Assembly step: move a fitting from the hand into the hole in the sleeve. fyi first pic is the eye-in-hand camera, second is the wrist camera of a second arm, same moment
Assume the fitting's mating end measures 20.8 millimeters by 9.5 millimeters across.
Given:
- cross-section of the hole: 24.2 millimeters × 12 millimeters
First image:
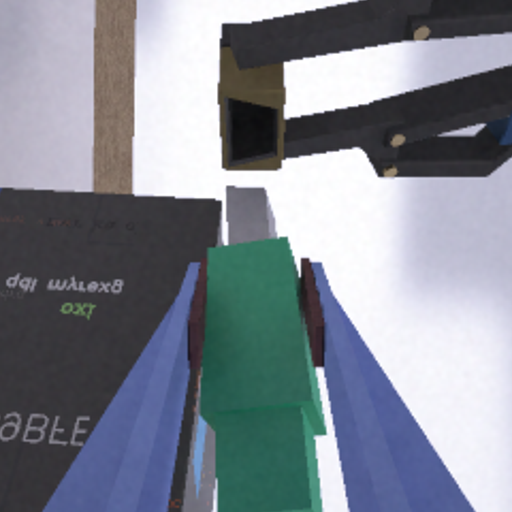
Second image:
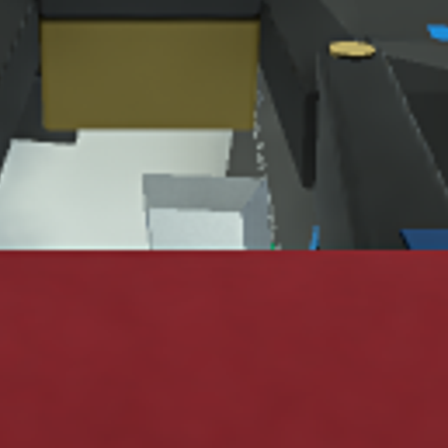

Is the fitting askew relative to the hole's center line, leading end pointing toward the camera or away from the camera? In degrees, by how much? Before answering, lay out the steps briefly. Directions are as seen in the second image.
Leading end at (199, 192)
10 mm back along its center line: (203, 243)
If it were straight, that would be at (197, 241)
The difference has a component of 2.0 px toward the camera
At about 4.21 px/mm, that's 2.0 / 4.21 = 0.5 mm
Its rear end leans asin(0.5 / 10) = 3° that way, so its leading end points away from the camera
So: away, 3°
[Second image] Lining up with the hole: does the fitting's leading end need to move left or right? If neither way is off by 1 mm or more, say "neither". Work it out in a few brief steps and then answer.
Leading end at (199, 192), hole at (149, 98)
Gap along the axis ≈ 17.8 mm
Pushed straight in, it lands at (201, 98)
Its miss has a component of 52.5 px right
Scale that way ≈ 6.68 px/mm
Offset = 52.5 / 6.68 = 7.9 mm
So: left
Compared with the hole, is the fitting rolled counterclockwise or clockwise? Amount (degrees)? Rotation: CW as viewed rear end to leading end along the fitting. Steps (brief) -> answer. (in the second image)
Across its leading end, its midline runs from (140, 189) to (259, 195)
Matched to the hole, that would run from (138, 196) to (259, 188)
So it's rolled about 11° counterclockwise
So: counterclockwise, 11°
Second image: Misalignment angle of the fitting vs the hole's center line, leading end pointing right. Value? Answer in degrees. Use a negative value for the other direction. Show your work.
Leading end at (199, 192)
10 mm back along its center line: (203, 243)
If it were straight, that would be at (197, 241)
The difference has a component of 5.4 px right
At about 6.16 px/mm, that's 5.4 / 6.16 = 0.9 mm
Its rear end leans asin(0.9 / 10) = 5° that way, so its leading end points left
So: -5
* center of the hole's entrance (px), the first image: (252, 133)
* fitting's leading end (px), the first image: (252, 204)
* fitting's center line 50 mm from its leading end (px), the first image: (265, 403)
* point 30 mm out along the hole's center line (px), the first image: (252, 224)
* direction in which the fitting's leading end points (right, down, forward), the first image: [-0.06, -0.78, 0.62]
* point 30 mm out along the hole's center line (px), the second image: (149, 251)
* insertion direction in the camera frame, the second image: [0.00, -0.88, -0.47]
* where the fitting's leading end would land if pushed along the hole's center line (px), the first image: (252, 153)
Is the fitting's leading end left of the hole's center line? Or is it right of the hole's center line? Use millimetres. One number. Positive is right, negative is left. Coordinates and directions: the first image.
0.0
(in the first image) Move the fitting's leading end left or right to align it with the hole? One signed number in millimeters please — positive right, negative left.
0.0
